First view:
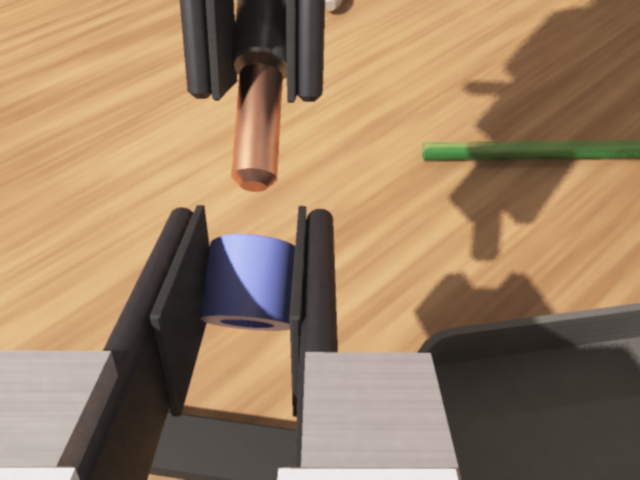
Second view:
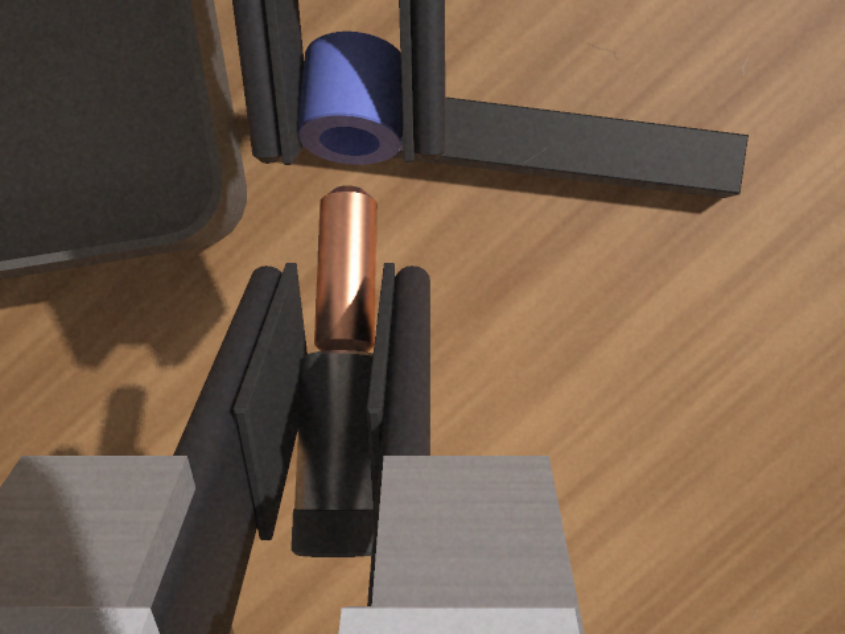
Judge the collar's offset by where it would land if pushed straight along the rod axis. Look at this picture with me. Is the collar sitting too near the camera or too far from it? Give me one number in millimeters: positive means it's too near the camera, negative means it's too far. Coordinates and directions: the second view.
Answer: -4.4 mm
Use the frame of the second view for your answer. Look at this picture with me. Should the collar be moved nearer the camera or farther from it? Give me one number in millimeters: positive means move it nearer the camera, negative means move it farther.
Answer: +4.4 mm
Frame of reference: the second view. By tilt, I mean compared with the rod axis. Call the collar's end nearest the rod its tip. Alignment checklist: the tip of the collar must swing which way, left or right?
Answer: right
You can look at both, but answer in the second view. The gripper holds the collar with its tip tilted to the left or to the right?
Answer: The tip is tilted to the left.
